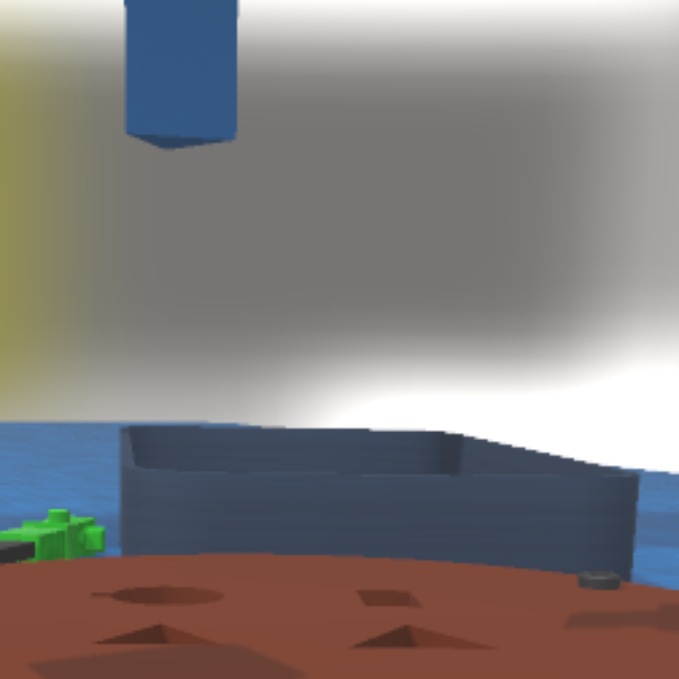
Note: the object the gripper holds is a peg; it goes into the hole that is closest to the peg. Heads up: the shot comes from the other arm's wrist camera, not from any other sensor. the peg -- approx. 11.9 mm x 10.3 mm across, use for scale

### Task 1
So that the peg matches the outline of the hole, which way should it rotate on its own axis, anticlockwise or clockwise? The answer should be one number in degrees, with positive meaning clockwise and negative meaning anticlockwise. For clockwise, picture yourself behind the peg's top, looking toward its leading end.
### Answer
11
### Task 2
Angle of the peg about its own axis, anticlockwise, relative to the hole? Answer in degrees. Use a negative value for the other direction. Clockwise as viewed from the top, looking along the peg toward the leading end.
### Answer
11
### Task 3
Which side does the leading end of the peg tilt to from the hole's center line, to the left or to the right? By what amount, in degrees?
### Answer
0 degrees
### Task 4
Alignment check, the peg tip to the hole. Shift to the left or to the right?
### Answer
left
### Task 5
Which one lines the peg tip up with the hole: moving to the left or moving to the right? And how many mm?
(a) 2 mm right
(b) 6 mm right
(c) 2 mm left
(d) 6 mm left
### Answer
c
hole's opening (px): (158, 636)
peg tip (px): (175, 141)
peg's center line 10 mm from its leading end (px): (176, 41)
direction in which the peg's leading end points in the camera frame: [-0.02, 0.97, 0.23]
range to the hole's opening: 16.3 cm
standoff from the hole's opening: 54 mm
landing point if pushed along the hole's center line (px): (174, 633)
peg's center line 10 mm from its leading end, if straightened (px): (176, 41)
